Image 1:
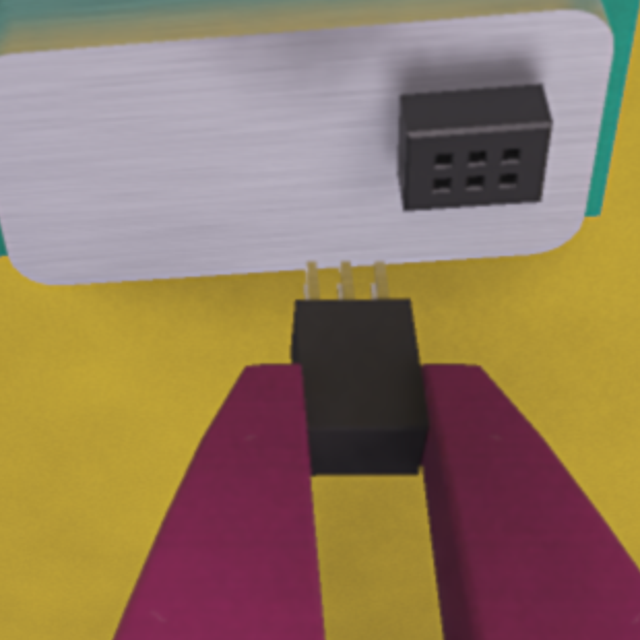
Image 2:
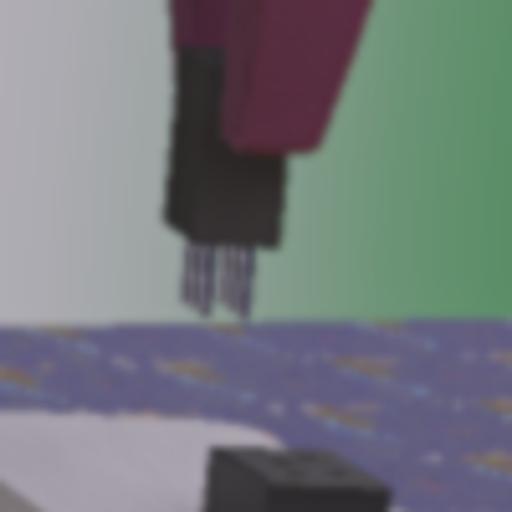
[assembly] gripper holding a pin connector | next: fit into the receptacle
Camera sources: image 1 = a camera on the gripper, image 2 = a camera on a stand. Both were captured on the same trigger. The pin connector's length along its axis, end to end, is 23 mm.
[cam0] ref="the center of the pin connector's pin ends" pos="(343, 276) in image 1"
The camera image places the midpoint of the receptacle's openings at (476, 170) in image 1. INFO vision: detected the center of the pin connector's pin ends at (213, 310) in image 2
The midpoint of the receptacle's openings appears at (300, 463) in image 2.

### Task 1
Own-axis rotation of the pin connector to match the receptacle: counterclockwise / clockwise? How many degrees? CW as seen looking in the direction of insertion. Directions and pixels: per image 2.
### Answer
Counterclockwise, 5.0 degrees
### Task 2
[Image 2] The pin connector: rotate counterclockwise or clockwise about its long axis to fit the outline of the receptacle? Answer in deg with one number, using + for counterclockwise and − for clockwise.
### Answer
+5.0
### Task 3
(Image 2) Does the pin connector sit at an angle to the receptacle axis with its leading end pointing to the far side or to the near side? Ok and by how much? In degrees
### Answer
Far side, 0.5 degrees
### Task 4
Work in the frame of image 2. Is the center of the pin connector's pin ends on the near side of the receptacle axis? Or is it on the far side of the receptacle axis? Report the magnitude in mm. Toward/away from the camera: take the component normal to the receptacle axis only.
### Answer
Far side, 12 mm
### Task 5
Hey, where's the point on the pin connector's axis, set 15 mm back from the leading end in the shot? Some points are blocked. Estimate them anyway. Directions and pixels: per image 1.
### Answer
(356, 389)
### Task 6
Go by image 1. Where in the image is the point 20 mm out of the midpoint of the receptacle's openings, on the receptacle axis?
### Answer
(505, 310)
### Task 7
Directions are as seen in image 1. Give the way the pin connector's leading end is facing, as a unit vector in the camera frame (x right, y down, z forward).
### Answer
[0.00, -0.77, 0.63]
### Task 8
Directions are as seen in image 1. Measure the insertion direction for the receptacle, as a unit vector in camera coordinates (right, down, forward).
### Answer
[0.01, -0.76, 0.65]
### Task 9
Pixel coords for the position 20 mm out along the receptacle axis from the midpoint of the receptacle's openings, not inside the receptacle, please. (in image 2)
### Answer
(326, 233)
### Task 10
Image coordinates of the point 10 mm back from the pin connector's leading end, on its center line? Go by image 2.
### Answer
(224, 198)
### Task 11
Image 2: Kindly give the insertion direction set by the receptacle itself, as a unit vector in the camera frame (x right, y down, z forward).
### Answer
[-0.11, 0.98, 0.16]
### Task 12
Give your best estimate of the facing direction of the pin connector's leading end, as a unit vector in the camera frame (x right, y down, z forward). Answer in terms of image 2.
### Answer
[-0.09, 0.98, 0.16]
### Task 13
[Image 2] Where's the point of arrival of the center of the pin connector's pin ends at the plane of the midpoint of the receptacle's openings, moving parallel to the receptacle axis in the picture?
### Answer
(201, 427)
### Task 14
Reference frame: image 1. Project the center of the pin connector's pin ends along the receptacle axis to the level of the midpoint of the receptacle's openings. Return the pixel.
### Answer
(335, 206)
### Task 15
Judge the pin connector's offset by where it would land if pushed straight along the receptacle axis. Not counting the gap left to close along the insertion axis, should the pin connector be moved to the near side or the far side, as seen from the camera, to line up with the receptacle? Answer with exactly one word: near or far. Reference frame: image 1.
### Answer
near
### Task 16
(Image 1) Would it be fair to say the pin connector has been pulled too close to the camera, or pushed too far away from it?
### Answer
pushed
